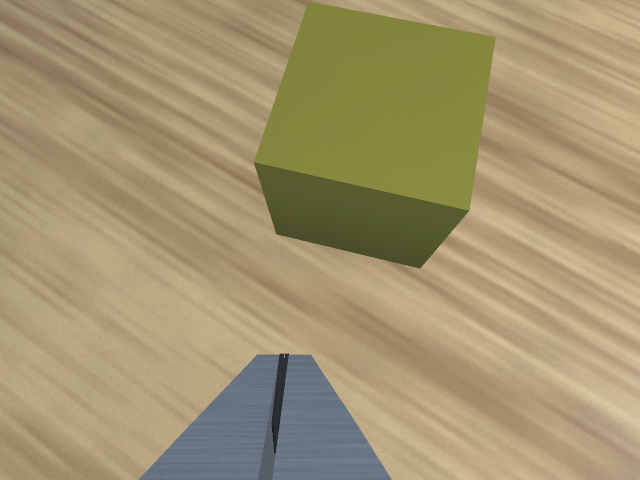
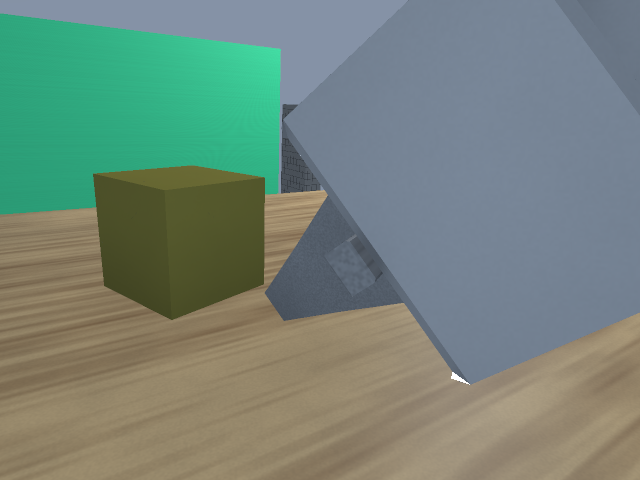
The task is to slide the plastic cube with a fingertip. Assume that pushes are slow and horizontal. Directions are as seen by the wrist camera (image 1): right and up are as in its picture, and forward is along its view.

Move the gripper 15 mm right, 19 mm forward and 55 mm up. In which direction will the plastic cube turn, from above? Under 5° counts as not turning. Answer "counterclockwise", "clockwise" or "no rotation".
clockwise

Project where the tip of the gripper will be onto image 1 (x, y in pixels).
[338, 172]

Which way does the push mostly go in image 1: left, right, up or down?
up

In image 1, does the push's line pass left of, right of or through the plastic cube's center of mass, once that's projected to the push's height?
Left of it
